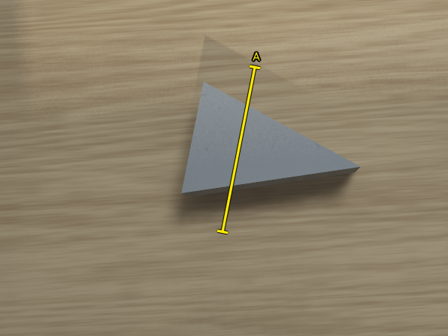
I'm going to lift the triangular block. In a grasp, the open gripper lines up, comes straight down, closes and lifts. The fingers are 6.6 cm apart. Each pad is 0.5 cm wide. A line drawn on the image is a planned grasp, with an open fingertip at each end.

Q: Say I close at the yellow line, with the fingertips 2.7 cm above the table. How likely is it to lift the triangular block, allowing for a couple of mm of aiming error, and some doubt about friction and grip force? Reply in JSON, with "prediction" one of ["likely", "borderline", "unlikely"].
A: {"prediction": "unlikely"}
